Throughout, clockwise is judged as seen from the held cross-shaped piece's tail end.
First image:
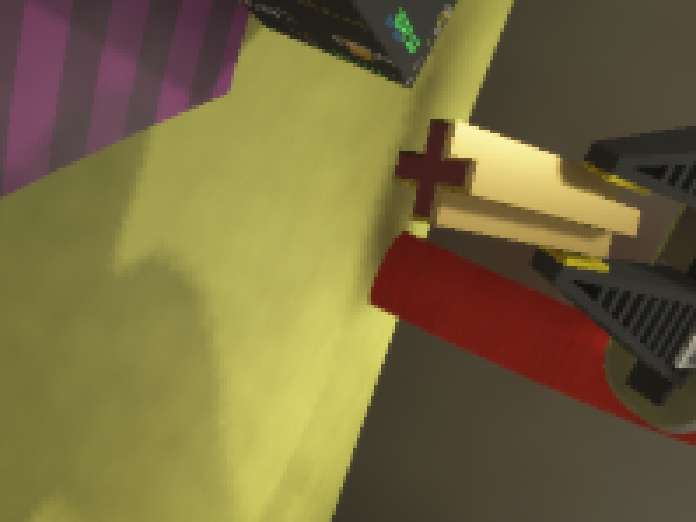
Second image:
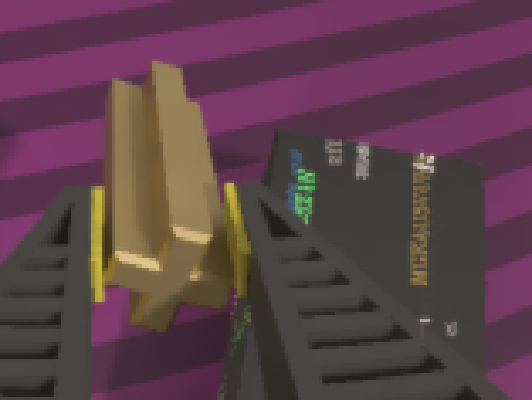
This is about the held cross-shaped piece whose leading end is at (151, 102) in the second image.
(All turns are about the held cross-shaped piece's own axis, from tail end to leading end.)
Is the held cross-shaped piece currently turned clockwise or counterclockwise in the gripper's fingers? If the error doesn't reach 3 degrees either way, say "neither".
clockwise
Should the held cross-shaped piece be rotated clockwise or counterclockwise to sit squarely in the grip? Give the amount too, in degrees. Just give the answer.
counterclockwise, 19 degrees
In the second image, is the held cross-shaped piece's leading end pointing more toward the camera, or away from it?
away
